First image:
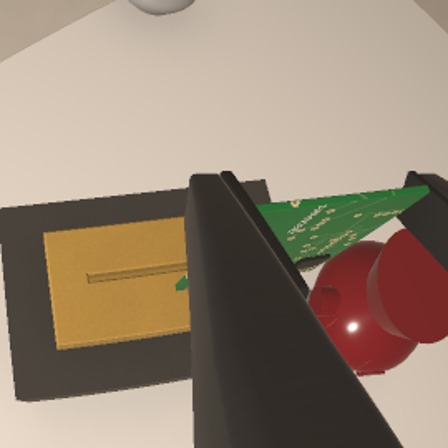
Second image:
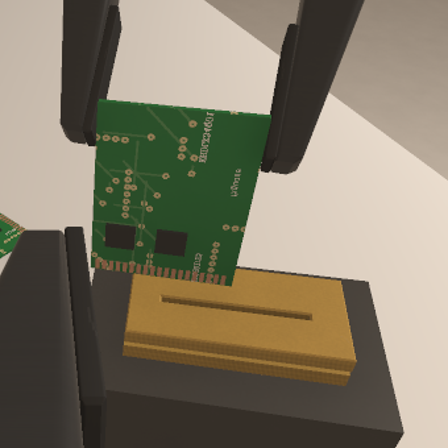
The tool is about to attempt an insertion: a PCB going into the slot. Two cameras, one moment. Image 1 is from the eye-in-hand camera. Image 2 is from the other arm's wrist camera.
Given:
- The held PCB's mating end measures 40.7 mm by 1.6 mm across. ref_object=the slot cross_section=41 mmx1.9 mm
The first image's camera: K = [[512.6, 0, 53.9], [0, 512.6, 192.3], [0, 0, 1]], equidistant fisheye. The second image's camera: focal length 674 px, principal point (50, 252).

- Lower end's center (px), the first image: (246, 278)
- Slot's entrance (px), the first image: (164, 268)
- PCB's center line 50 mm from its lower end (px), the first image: (338, 208)
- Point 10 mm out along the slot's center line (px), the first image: (173, 257)
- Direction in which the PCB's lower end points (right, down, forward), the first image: [-0.01, 0.40, 0.92]
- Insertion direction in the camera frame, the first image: [-0.01, 0.40, 0.92]
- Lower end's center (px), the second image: (160, 275)
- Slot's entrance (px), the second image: (234, 307)
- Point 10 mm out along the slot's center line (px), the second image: (241, 281)
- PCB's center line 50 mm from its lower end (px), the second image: (180, 125)
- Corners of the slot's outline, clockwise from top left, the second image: (161, 295), (310, 314), (310, 319), (161, 300)
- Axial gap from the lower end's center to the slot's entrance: 2.4 mm
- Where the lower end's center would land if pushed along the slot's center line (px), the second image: (159, 281)
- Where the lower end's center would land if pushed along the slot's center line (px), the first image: (243, 280)
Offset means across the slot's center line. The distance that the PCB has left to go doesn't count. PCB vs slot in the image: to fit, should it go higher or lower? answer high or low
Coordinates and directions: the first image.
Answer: high
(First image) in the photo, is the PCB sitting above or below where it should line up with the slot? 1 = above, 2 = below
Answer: 2
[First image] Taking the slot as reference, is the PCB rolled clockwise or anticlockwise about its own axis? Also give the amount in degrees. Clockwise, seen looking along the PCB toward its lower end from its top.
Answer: Clockwise, 1°
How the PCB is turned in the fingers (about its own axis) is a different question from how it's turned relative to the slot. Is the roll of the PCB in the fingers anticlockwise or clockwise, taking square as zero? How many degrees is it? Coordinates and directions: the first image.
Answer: Anticlockwise, 5°
